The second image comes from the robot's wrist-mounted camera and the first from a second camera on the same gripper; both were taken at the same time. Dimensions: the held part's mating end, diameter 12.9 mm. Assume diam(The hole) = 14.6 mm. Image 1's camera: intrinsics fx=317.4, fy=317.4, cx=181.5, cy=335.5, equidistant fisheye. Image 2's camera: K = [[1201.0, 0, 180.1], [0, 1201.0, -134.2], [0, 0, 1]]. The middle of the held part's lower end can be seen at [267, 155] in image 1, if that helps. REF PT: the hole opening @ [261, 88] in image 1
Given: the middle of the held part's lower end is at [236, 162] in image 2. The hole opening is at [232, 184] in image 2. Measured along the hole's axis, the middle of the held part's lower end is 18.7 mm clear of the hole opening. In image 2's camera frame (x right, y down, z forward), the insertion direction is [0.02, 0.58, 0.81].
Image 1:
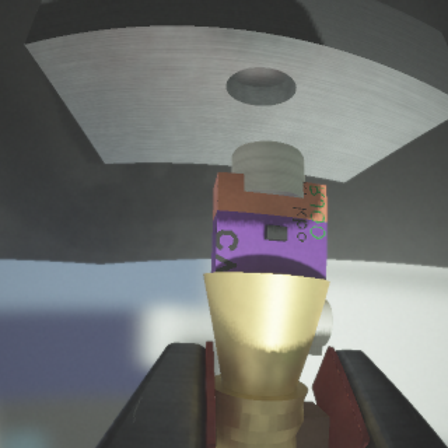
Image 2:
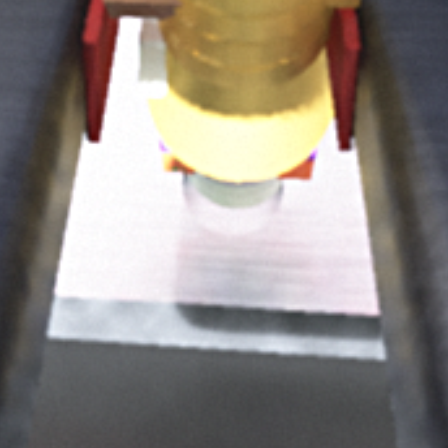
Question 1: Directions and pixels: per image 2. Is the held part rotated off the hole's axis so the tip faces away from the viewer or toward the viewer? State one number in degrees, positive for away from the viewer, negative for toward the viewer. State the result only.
0
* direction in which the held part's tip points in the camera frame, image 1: [0.04, -0.99, -0.14]

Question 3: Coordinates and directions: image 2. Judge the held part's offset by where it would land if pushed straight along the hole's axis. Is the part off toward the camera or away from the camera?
toward the camera

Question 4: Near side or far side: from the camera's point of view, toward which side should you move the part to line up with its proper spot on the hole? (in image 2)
Far side
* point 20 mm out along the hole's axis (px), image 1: [264, 170]
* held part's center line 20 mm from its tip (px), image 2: [240, 96]
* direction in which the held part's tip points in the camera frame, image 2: [0.02, 0.58, 0.81]
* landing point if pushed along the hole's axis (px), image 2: [233, 212]
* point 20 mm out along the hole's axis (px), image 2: [235, 127]
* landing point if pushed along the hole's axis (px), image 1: [263, 76]
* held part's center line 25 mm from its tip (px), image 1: [265, 294]
